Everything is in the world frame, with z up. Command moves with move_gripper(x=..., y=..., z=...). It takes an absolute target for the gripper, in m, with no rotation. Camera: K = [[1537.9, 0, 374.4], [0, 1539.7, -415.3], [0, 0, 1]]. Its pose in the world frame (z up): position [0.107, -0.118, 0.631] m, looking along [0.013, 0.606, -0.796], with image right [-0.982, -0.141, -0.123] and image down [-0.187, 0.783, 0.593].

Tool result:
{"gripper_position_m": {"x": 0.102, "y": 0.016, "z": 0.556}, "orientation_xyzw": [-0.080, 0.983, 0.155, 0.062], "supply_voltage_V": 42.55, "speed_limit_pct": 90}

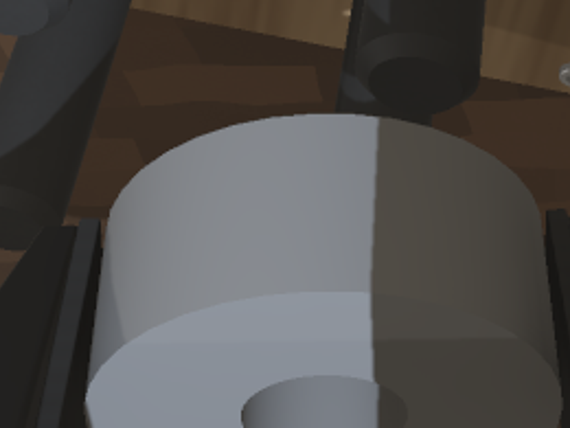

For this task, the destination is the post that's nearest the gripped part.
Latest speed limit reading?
90%
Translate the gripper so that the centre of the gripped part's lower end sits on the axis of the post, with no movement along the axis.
move_gripper(x=0.095, y=0.016, z=0.556)
